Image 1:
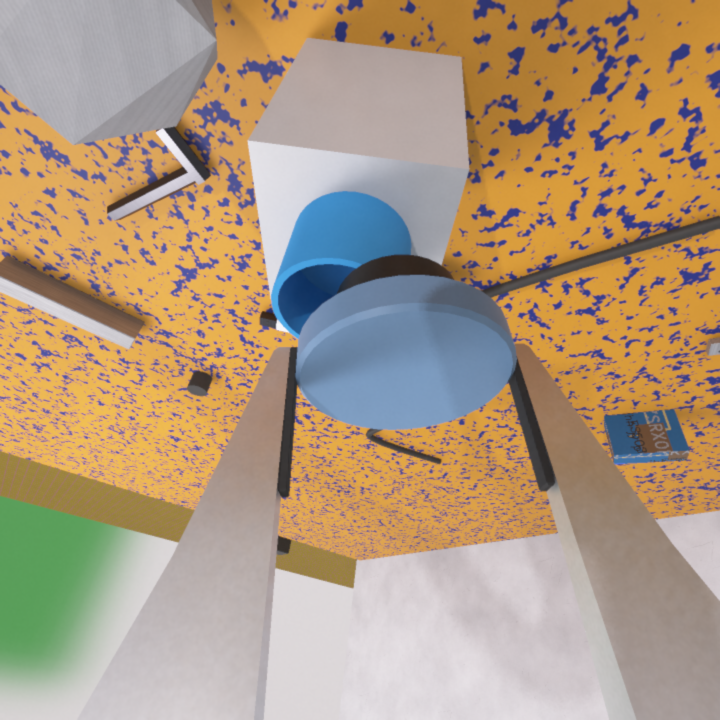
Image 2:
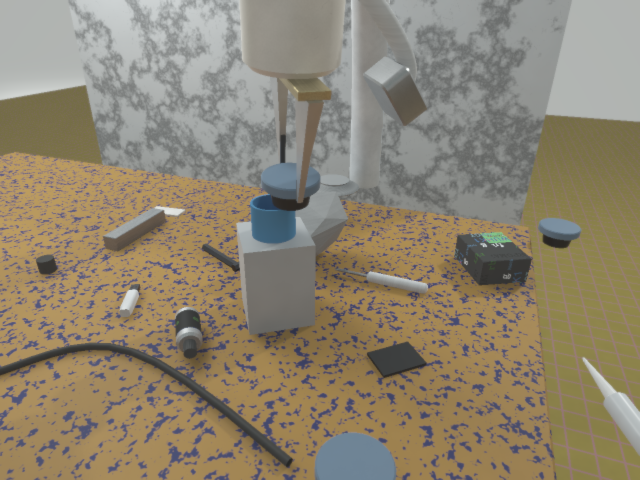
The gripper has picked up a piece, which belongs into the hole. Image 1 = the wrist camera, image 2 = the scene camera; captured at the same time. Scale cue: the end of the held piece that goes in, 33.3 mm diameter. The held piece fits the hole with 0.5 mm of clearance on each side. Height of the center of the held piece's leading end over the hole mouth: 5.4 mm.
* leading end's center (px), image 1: x=396, y=302
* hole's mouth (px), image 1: x=338, y=312
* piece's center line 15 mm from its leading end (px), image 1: x=401, y=350
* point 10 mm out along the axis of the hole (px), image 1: x=332, y=339
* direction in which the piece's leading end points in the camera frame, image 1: [-0.03, -0.81, 0.59]
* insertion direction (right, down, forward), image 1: [0.12, -0.79, 0.60]
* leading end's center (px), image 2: x=290, y=201
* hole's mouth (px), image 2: x=272, y=202
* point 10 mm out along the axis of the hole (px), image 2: x=272, y=190
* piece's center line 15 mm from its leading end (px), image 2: x=290, y=184
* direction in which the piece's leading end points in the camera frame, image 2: [-0.05, 0.82, 0.57]
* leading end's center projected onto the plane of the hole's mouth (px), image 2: x=290, y=207
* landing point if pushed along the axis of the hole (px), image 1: x=397, y=287
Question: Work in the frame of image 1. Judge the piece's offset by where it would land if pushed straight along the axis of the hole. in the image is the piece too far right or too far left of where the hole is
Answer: too far right
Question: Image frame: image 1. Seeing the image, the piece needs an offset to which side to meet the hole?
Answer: The left
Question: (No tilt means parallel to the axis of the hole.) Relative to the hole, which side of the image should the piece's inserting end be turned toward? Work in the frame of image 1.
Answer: Right
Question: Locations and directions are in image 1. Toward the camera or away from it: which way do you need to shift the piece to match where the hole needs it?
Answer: Away
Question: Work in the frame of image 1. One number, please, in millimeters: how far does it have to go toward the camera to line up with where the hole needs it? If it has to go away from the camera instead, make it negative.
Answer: -12.7 mm
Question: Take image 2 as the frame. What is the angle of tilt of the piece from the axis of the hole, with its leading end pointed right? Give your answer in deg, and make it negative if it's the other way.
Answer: -1
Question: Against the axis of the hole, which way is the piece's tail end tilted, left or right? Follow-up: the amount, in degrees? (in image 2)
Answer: 1° right
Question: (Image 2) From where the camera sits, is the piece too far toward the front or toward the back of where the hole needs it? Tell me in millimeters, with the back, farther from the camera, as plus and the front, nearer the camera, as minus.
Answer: -12.7 mm
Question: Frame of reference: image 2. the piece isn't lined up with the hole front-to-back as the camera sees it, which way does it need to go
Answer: back, away from the camera
